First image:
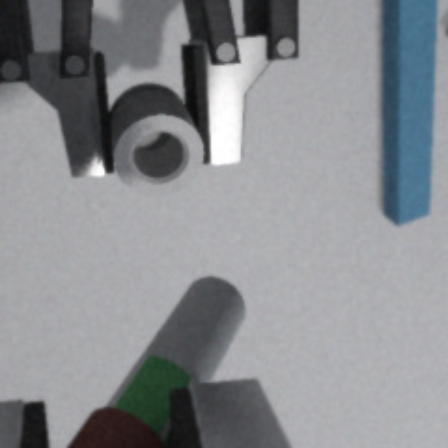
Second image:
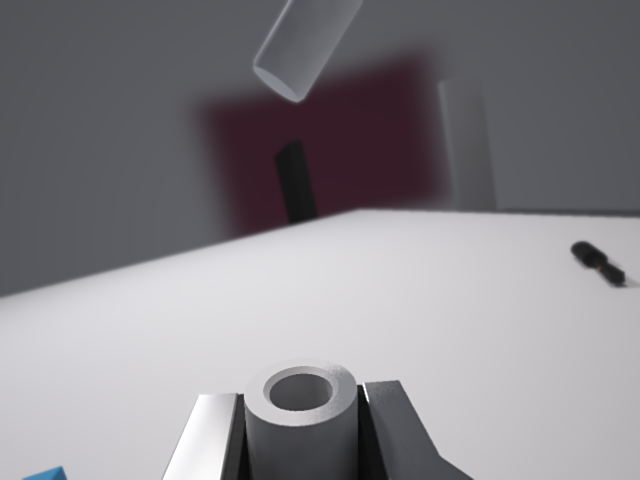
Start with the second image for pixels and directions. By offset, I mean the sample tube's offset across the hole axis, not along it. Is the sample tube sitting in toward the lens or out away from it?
in
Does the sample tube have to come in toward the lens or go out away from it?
out
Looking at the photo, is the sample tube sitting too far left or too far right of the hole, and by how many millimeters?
Too far left, 2 mm
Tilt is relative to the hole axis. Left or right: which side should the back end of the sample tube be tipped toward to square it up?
Left
